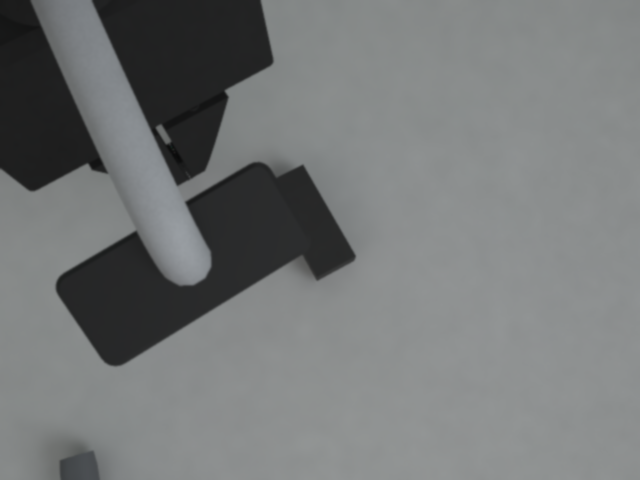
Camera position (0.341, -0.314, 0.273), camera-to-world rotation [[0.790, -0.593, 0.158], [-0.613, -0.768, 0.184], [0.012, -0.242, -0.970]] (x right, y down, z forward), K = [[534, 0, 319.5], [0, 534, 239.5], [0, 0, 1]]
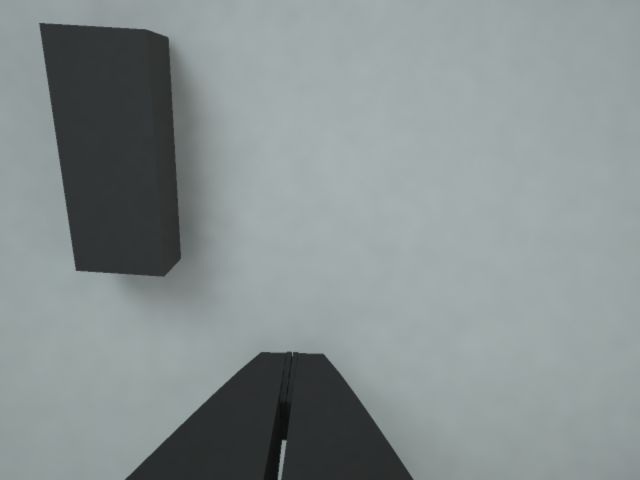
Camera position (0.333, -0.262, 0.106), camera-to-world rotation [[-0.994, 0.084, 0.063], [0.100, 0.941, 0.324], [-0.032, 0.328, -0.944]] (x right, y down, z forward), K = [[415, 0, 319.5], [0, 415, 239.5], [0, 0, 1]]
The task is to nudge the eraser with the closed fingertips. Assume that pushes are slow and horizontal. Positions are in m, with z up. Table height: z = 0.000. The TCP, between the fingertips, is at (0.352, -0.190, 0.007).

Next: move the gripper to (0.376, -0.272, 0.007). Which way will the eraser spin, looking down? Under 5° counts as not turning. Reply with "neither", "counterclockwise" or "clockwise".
counterclockwise
